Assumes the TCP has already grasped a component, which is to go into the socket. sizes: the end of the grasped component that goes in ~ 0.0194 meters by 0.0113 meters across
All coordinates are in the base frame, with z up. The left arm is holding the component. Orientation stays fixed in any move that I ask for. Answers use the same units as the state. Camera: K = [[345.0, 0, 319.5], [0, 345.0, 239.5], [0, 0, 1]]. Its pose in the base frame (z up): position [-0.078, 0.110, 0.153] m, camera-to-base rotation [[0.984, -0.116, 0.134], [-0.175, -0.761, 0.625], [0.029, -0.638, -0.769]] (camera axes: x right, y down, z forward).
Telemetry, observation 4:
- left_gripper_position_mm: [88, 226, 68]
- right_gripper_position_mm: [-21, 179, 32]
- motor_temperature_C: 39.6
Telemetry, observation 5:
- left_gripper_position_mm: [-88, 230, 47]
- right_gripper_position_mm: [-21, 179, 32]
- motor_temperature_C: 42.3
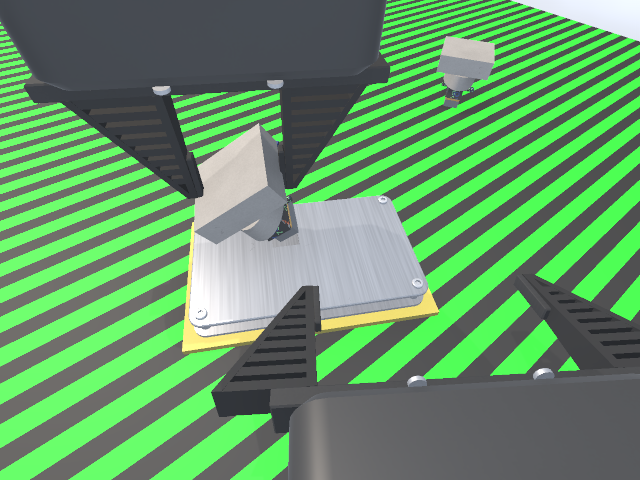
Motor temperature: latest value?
42.3 C
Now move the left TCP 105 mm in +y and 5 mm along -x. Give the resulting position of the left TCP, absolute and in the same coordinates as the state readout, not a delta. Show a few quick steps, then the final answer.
Now at [-88, 230, 47]
Move by [-5, 105, 0]
x: -88 - 5 = -93
y: 230 + 105 = 335
z: 47 + 0 = 47
Final answer: [-93, 335, 47]
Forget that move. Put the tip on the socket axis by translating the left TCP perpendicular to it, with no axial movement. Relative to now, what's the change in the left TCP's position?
[-2, 0, 0]
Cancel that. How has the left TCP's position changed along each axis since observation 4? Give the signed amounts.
[-176, 4, -21]
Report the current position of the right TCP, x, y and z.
[-21, 179, 32]
